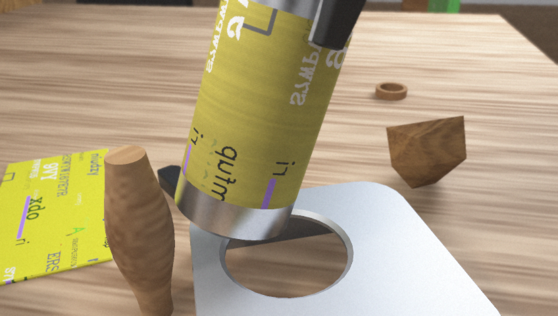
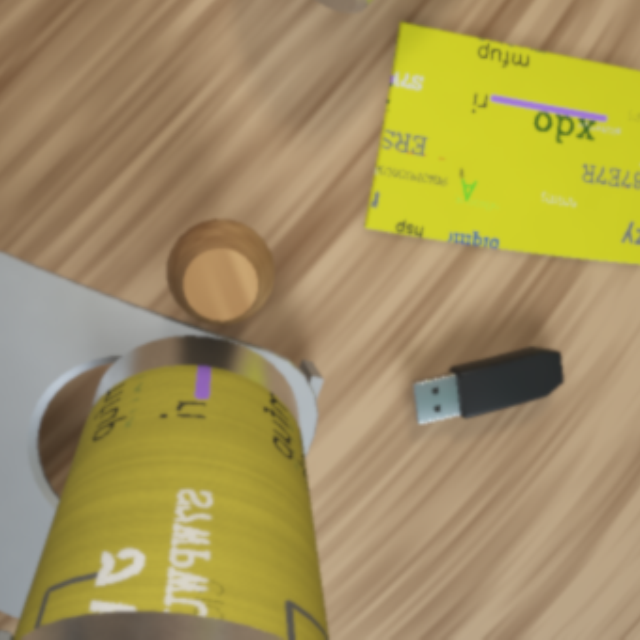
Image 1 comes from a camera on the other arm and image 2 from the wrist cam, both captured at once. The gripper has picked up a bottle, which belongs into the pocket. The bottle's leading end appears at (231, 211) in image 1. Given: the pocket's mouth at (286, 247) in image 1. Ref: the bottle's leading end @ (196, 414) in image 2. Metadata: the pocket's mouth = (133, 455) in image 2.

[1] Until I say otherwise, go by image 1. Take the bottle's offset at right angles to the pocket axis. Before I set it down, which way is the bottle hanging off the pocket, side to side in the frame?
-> Left
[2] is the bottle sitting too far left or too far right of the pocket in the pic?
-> too far left
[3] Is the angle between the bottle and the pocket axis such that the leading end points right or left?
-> left
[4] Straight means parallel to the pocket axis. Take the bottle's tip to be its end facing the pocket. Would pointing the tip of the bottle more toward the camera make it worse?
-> Yes
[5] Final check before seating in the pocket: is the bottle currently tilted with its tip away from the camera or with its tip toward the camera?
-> It is tilted with its tip 8° toward the camera.
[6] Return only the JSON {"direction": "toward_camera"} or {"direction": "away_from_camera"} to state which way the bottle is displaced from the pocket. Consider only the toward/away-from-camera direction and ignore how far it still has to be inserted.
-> {"direction": "away_from_camera"}
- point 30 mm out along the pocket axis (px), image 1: (285, 181)
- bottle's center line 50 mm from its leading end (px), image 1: (267, 85)
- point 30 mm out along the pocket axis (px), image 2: (116, 500)
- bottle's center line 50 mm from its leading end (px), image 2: (180, 579)
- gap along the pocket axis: 13.7 mm
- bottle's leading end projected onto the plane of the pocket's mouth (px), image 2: (198, 399)
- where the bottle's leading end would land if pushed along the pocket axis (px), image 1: (233, 239)
